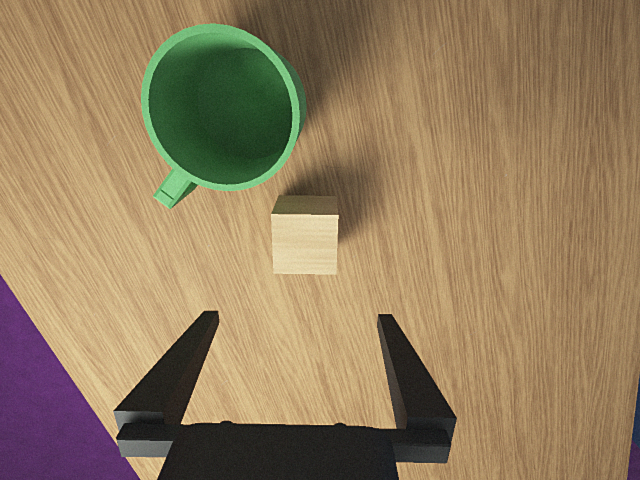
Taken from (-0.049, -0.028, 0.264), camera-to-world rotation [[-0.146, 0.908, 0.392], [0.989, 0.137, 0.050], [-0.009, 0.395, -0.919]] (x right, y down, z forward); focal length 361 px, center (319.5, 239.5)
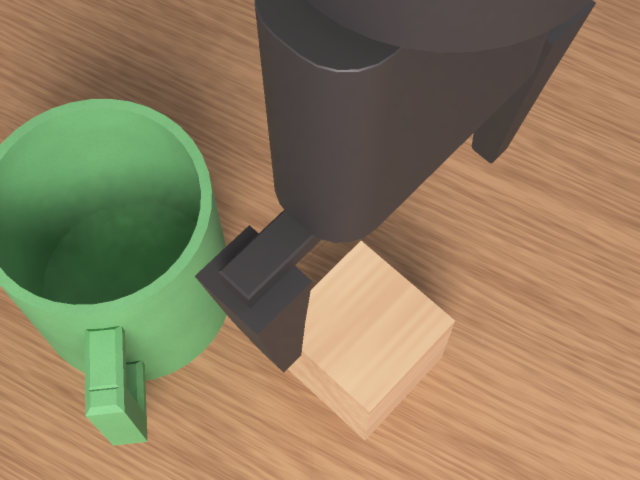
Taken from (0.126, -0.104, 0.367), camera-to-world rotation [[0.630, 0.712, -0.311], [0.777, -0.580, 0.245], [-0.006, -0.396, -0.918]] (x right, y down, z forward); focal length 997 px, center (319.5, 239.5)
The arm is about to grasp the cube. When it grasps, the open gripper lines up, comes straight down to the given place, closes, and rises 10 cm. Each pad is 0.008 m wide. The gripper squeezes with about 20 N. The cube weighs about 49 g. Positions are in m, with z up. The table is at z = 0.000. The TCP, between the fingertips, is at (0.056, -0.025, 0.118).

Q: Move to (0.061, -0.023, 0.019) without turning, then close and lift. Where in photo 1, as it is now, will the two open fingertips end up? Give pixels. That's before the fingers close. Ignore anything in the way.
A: (255, 244) and (359, 246)

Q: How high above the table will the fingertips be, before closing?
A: 0.019 m

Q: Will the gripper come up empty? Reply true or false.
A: false
